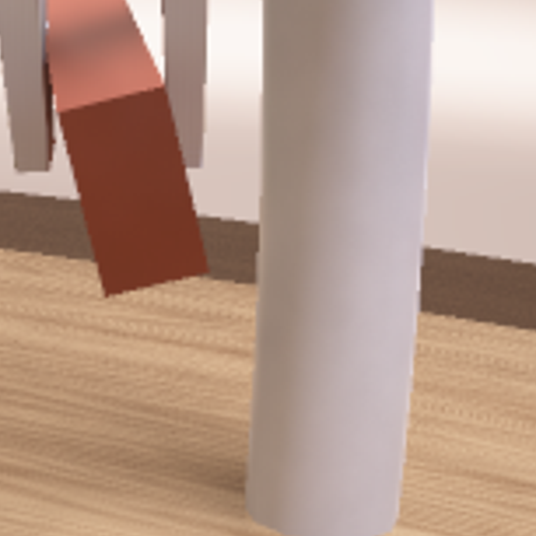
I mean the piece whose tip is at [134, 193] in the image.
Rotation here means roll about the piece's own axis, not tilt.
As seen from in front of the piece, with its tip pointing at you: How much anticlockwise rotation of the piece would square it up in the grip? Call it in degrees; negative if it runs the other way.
-11.3

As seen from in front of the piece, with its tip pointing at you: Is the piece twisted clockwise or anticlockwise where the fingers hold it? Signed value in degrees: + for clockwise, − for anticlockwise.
-11.3
